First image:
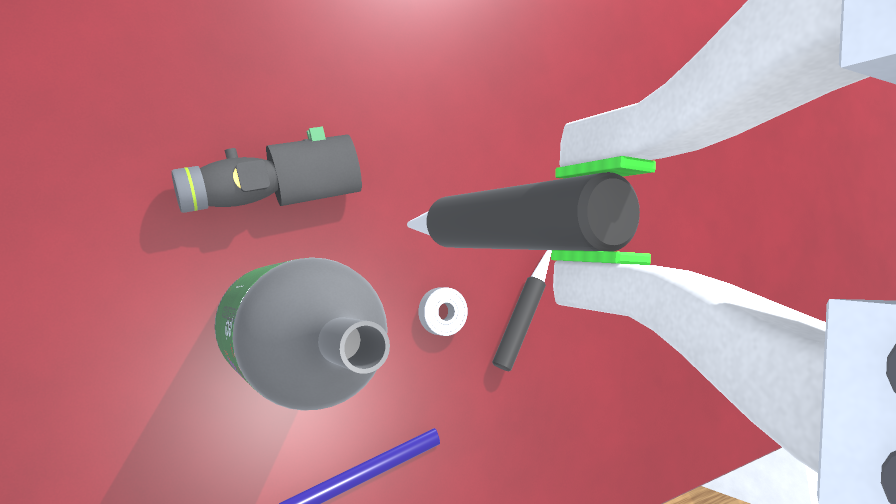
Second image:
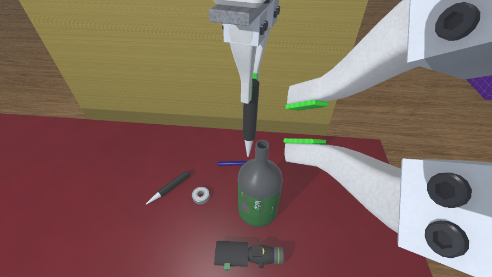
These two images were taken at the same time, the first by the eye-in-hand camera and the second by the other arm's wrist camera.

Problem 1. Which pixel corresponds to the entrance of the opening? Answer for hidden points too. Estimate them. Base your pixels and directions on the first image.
(365, 347)
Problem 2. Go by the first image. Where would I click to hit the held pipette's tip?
(410, 224)
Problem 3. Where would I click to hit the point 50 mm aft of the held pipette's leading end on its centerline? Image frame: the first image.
(507, 218)
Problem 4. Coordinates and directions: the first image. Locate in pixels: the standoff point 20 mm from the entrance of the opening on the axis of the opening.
(390, 353)
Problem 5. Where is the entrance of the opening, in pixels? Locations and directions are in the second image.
(262, 144)
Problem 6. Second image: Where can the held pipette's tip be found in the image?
(248, 156)
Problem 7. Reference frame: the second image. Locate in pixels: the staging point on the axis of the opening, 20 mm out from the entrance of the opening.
(263, 131)
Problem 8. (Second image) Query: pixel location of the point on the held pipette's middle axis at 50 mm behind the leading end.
(250, 113)
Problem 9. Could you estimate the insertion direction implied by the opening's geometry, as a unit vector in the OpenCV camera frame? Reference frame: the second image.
[0.01, 0.70, 0.71]
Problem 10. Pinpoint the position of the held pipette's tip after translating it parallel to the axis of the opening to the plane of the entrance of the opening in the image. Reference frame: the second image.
(247, 166)
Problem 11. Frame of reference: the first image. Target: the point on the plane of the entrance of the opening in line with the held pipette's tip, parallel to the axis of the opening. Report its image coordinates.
(389, 229)
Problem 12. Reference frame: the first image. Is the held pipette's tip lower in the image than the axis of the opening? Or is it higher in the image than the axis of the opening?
higher
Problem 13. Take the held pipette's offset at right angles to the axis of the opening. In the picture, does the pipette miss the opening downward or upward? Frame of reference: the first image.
It misses upward in the picture.
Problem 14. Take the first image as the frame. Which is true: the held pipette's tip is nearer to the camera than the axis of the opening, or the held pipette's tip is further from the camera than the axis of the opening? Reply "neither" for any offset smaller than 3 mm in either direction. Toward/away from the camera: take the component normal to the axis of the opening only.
further
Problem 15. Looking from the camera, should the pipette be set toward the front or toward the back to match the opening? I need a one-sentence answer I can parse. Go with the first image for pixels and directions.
It should be set toward the front.
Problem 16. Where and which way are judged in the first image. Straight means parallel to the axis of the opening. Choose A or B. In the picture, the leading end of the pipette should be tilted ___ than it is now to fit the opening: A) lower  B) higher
A
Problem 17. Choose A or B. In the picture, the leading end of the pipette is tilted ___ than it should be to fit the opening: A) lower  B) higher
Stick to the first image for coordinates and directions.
B
